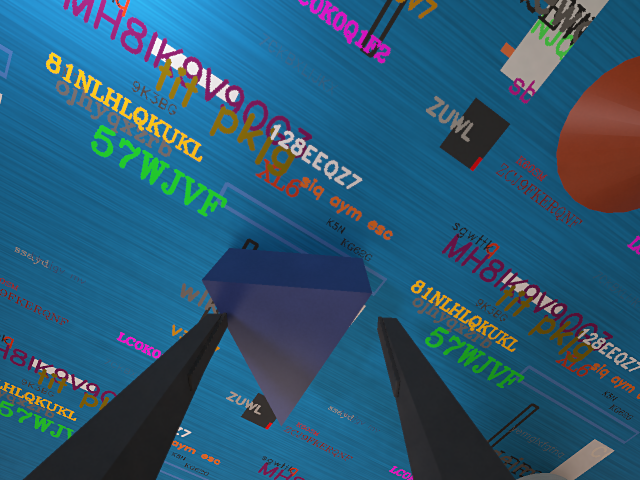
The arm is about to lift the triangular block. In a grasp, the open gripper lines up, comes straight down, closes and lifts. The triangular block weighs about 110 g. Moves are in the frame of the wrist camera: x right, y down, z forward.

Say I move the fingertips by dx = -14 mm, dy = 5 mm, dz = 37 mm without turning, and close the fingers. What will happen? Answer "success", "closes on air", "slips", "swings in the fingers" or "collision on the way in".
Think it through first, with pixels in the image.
Open fingertips: (224, 310) and (341, 313)
Their height above the table: 8 mm
Way in: clear.
The fingers overlap it by 32 mm from their tips.
Width at the pads: 48 mm
Once gripped, the pads press on it about 25° from head-on.
Weight: about 110 g
Center of mass: (289, 315), 6 mm horizontally from the middle of where it's gripped
The pads can hold that.
Answer: success
